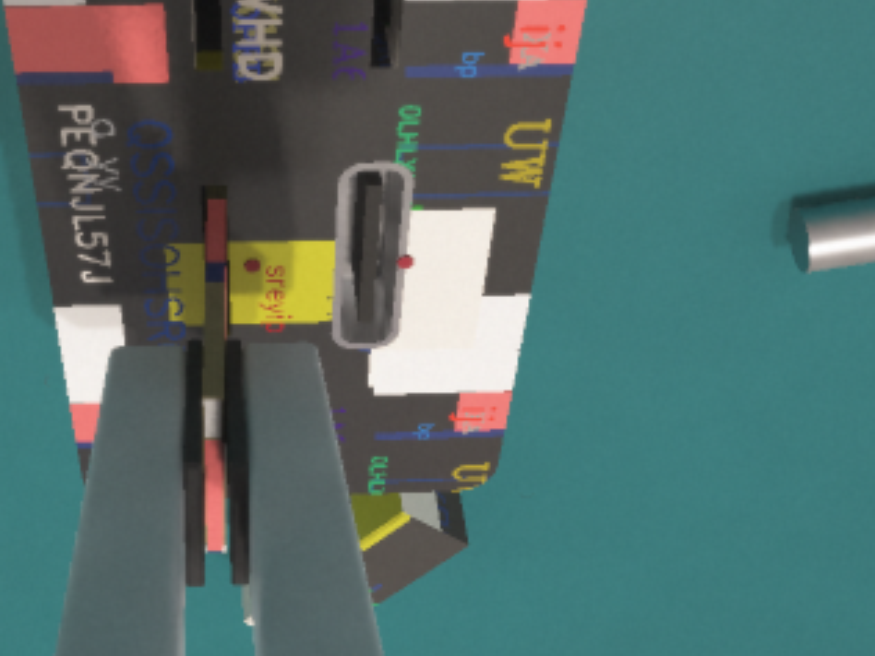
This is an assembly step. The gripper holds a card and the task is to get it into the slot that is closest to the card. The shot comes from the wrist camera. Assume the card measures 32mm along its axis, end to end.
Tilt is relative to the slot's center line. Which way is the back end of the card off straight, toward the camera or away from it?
Toward the camera, by 3°.

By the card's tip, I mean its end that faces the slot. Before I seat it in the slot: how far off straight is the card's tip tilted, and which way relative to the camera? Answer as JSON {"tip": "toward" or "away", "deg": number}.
{"tip": "away", "deg": 3}

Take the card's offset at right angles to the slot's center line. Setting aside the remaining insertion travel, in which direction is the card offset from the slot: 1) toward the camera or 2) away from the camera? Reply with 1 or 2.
2

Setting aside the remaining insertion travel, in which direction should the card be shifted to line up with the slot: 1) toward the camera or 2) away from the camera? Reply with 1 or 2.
1
